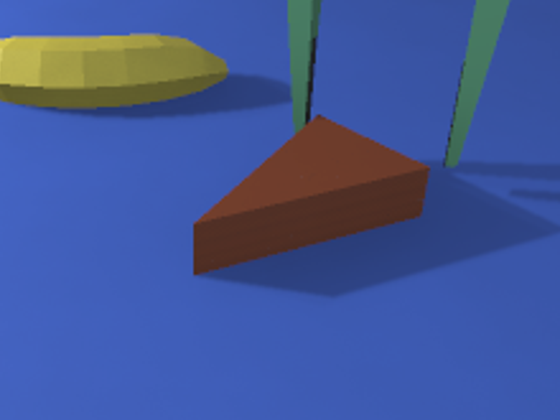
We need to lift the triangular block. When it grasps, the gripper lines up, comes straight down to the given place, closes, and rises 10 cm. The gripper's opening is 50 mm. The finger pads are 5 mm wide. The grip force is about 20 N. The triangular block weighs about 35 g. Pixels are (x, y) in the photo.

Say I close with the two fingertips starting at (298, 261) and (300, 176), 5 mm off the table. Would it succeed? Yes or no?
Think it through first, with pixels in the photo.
Way in: a finger hits the triangular block at (309, 142).
Answer: No
